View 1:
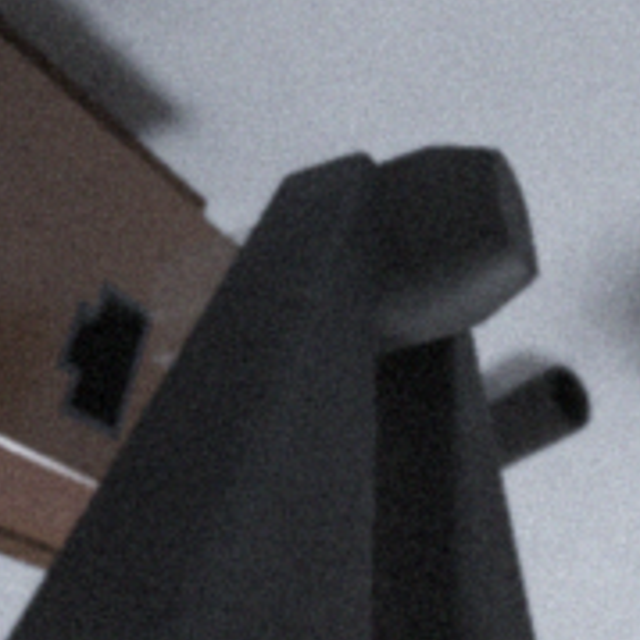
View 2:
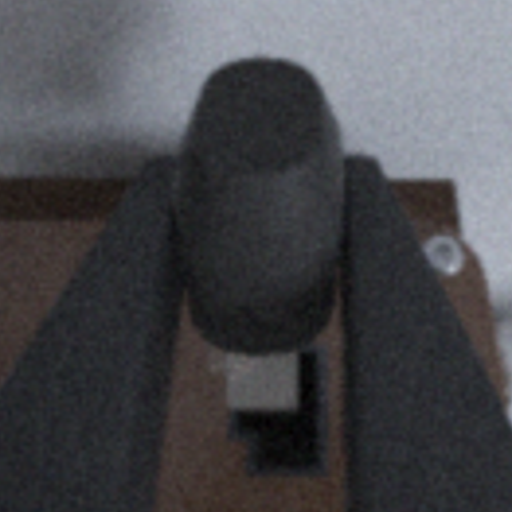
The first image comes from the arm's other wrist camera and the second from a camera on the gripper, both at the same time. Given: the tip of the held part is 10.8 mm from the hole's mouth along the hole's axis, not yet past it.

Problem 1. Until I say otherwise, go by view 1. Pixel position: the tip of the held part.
(183, 316)
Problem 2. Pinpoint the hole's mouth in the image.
(110, 358)
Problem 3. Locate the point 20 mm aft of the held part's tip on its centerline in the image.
(355, 261)
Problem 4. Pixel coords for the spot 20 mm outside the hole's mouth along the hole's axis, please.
(268, 314)
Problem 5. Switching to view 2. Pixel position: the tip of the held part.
(266, 351)
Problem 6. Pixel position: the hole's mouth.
(288, 406)
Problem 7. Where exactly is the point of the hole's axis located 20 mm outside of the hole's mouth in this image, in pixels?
(284, 318)
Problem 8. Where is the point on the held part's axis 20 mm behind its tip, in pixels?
(263, 237)
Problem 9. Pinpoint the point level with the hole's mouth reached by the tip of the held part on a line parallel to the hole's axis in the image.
(269, 396)
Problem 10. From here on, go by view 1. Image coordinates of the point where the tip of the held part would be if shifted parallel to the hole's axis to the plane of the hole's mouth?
(100, 339)
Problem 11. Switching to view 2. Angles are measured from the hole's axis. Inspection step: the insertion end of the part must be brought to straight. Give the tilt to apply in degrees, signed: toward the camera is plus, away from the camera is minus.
-2°
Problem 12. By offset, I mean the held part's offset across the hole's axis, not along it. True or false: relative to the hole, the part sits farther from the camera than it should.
True
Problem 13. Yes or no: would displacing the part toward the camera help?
Yes
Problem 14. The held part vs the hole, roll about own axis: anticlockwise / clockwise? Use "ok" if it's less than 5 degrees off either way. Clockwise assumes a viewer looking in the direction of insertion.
ok
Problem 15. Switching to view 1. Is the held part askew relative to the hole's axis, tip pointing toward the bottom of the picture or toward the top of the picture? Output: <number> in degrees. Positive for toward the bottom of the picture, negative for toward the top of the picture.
1
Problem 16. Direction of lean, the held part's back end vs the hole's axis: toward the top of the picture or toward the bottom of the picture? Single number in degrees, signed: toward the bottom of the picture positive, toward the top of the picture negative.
-1
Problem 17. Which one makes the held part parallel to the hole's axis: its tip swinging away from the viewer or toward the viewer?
away
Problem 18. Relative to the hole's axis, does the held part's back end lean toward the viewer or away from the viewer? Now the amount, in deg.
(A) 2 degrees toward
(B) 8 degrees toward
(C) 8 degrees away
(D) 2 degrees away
D
